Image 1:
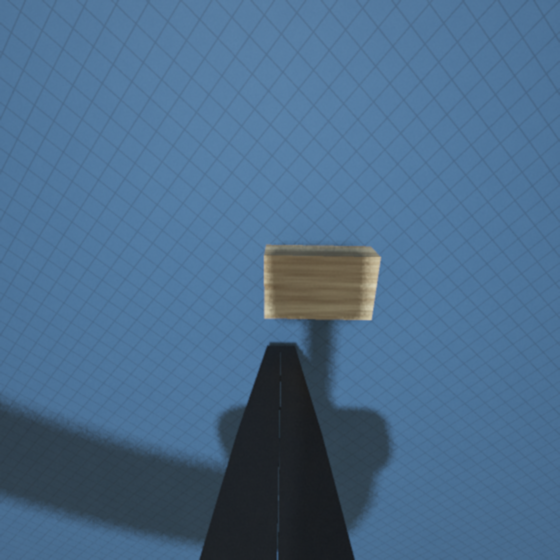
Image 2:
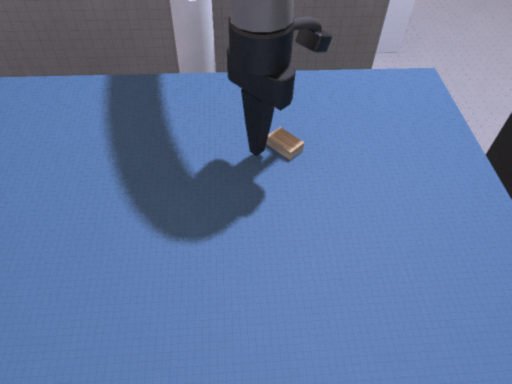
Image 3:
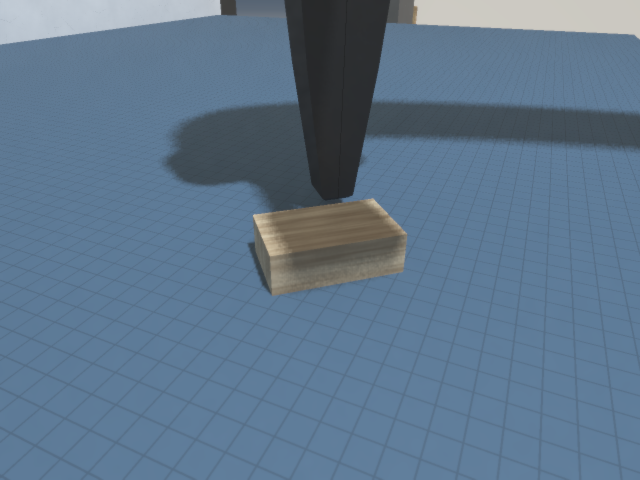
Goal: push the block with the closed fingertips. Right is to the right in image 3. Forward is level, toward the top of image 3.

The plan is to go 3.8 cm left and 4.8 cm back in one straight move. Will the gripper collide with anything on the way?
Yes
